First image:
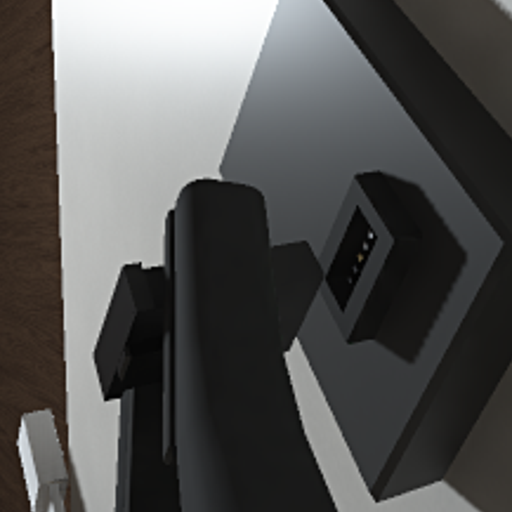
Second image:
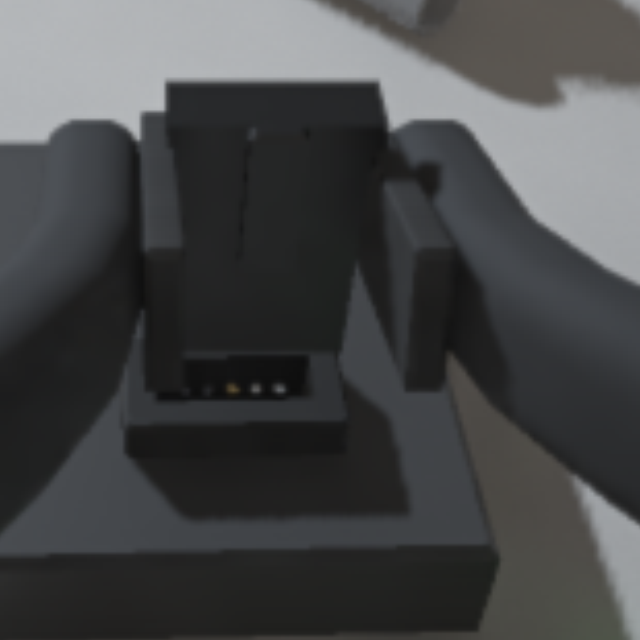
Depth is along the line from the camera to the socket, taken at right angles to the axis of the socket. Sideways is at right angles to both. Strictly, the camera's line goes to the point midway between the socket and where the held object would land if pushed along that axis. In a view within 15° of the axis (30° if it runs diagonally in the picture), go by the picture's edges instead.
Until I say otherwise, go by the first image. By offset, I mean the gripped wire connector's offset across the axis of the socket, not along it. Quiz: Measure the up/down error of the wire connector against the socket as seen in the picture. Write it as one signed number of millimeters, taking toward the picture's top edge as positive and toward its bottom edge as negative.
-2.7 mm
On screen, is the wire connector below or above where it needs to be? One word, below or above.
below
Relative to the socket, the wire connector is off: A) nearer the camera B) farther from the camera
A
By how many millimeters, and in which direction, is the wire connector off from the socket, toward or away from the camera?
2.5 mm toward the camera
